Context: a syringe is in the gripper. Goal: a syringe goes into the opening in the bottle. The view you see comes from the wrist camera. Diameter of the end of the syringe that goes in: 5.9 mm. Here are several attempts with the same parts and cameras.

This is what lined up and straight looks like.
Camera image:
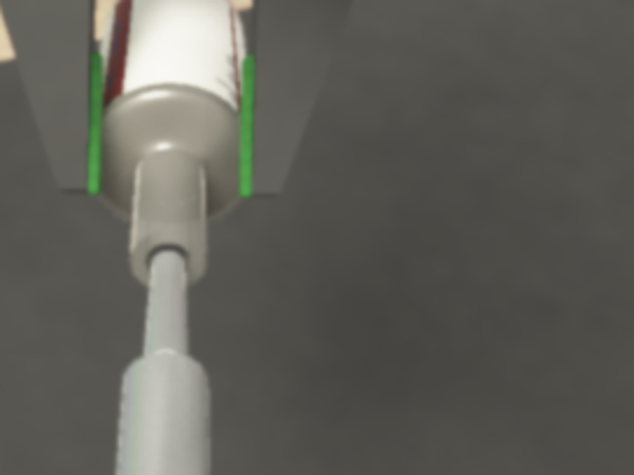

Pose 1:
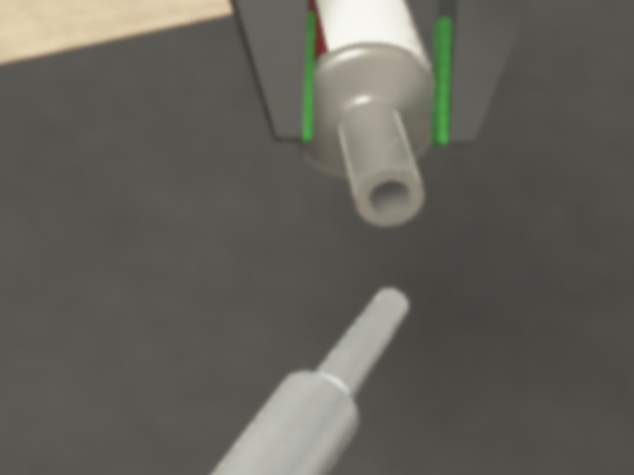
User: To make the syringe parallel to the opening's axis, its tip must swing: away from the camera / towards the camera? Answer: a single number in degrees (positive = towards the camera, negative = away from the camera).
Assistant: 12
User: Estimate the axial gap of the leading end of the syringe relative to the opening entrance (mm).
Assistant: 27

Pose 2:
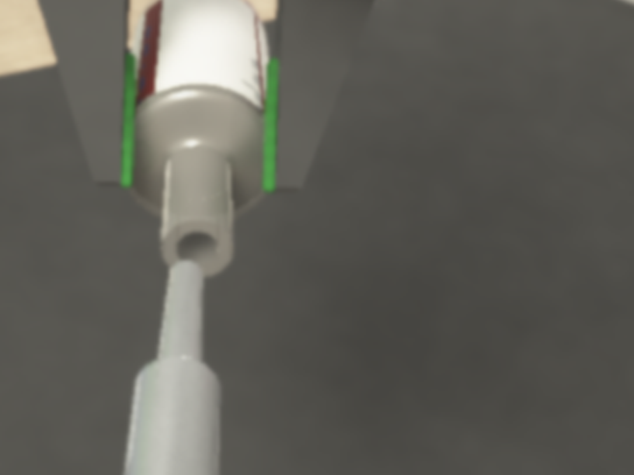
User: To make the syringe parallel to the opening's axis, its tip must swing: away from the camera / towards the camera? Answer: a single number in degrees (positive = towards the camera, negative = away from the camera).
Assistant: 1
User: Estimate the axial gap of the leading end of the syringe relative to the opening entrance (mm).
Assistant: 10

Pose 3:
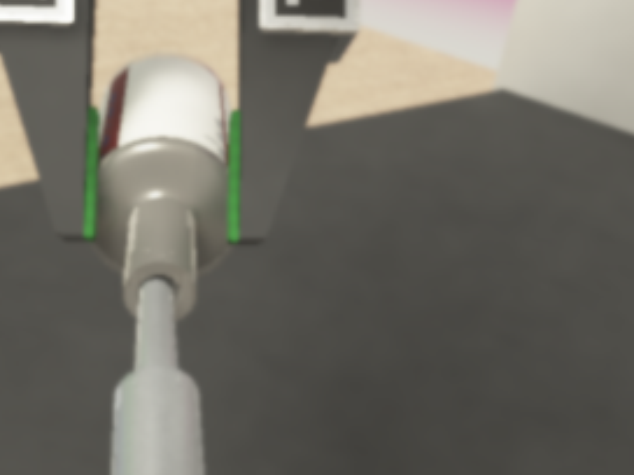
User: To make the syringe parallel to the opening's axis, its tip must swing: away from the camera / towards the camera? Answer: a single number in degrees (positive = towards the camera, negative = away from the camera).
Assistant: -2
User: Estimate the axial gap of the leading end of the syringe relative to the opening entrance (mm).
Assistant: 5

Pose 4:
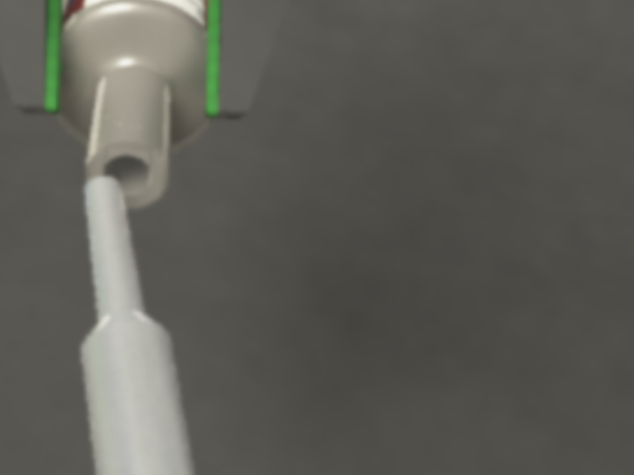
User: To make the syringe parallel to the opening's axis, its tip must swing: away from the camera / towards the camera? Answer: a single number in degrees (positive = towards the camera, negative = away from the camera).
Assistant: -17
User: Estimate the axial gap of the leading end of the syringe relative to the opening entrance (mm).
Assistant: 3

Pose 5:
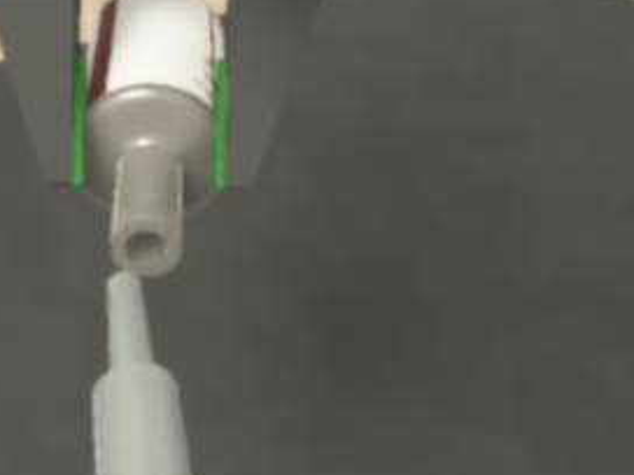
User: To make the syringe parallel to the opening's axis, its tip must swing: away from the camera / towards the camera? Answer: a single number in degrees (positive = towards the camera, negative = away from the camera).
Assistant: 5
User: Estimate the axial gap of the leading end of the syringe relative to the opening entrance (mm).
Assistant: 12
